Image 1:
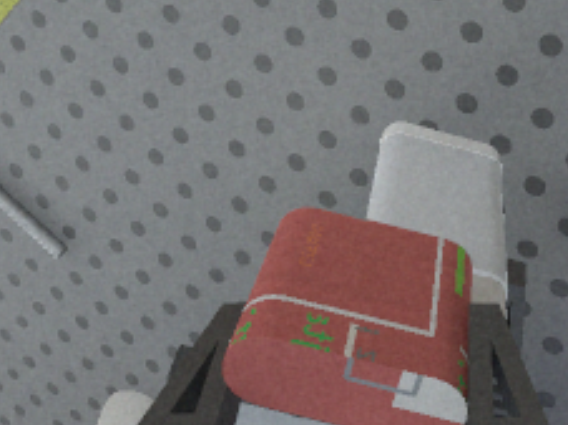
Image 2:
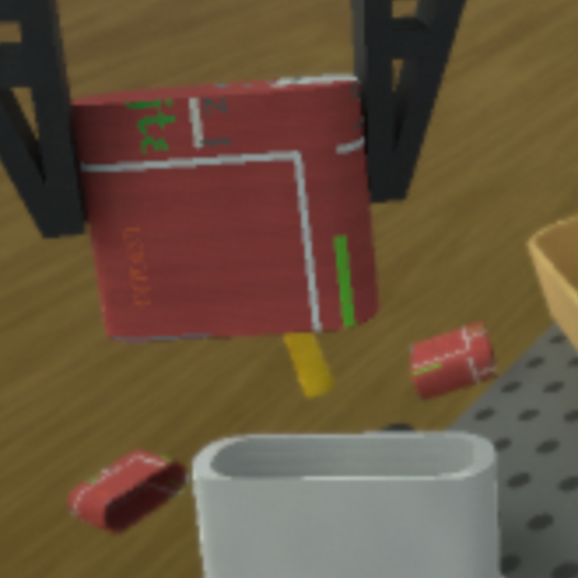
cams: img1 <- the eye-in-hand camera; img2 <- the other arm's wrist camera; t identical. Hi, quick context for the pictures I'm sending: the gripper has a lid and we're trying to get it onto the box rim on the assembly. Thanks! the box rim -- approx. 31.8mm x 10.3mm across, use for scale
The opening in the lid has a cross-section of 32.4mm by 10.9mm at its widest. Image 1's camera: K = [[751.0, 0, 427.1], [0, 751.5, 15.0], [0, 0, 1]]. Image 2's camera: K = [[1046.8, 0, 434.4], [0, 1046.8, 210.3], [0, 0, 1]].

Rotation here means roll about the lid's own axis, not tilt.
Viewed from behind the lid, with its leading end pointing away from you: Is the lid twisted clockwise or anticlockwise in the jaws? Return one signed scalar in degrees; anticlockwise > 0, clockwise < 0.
-16.5

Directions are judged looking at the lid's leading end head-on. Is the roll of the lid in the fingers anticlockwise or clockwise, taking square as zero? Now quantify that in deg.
16.5 deg anticlockwise

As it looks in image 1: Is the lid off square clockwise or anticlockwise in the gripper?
Clockwise

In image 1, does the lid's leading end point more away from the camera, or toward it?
Away

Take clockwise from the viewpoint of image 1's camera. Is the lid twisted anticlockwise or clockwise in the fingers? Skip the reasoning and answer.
Clockwise
